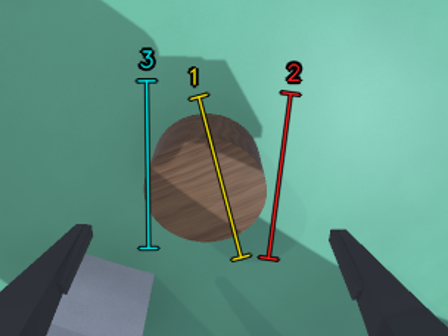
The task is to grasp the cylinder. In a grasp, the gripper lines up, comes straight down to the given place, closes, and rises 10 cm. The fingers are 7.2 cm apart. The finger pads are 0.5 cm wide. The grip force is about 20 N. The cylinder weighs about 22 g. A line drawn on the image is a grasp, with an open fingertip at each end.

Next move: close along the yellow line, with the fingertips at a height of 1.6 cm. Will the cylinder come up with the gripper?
Yes.
